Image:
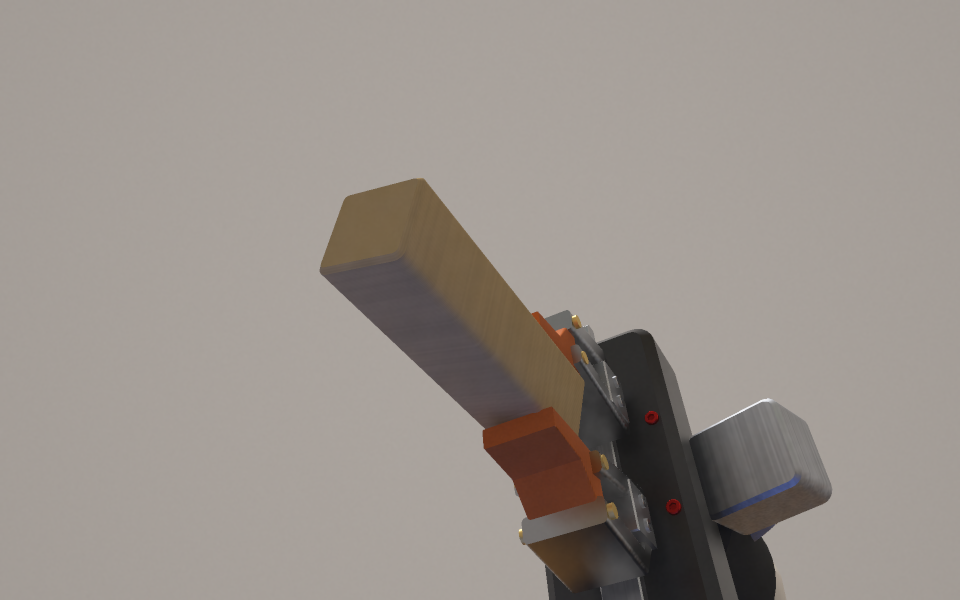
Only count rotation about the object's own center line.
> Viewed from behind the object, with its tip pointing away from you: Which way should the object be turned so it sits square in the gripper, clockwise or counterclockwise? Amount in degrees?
Clockwise, 16 deg
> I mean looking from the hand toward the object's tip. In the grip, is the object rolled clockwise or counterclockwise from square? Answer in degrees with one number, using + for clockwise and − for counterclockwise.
-16
